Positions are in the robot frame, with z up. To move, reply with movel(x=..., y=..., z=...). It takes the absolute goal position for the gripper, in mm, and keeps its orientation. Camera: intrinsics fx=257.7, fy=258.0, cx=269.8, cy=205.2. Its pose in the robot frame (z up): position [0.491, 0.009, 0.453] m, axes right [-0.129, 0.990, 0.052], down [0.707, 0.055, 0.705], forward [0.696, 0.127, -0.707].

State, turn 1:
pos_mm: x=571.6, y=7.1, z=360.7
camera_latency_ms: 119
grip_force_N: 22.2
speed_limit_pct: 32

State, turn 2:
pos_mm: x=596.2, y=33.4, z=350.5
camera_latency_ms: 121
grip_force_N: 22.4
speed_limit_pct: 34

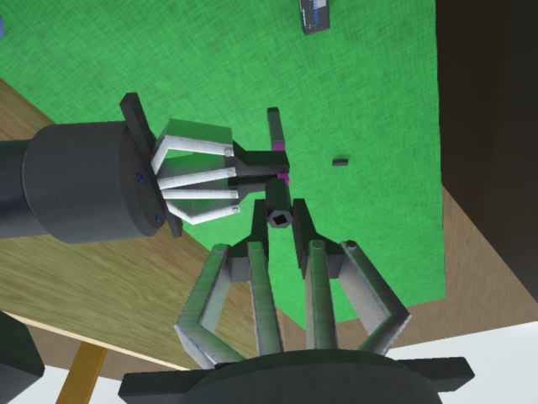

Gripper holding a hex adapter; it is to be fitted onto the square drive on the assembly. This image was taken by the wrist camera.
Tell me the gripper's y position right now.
33.4
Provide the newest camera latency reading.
121 ms
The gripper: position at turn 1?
x=571.6, y=7.1, z=360.7
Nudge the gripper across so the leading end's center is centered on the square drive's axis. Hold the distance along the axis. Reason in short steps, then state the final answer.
Now at x=596.2, y=33.4, z=350.5
Move by x=-0.8, y=5.0, z=-0.1
x: 596.2 - 0.8 = 595.4
y: 33.4 + 5.0 = 38.4
z: 350.5 - 0.1 = 350.4
Final answer: movel(x=595.4, y=38.4, z=350.4)
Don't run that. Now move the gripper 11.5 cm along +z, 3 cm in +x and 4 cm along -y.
movel(x=626.2, y=-6.6, z=465.5)
